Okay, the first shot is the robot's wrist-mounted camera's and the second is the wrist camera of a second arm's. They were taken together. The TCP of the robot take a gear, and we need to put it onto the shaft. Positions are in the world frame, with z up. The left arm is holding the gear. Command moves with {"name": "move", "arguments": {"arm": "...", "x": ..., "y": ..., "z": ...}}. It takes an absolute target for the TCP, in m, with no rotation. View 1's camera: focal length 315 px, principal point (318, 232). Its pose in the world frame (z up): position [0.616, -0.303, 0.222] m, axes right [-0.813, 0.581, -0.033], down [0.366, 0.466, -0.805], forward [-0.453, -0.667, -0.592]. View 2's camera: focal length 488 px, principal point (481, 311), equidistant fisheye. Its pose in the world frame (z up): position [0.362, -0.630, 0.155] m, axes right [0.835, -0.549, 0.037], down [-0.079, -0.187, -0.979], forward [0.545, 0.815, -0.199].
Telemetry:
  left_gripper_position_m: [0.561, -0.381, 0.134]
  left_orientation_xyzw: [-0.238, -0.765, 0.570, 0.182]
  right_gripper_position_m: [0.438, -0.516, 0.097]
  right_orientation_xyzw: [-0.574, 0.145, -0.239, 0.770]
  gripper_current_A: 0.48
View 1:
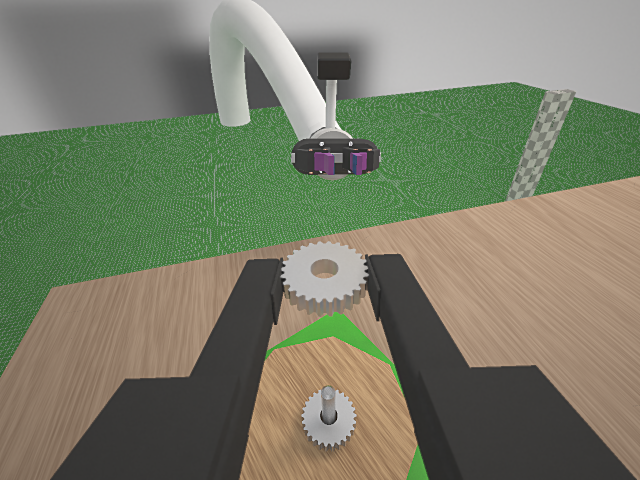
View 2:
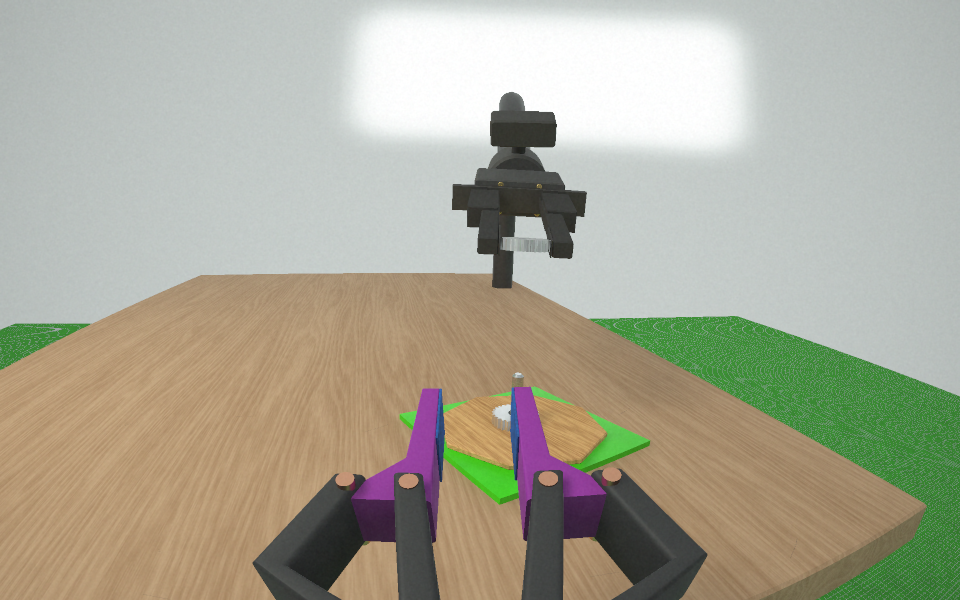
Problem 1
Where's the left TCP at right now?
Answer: [0.561, -0.381, 0.134]
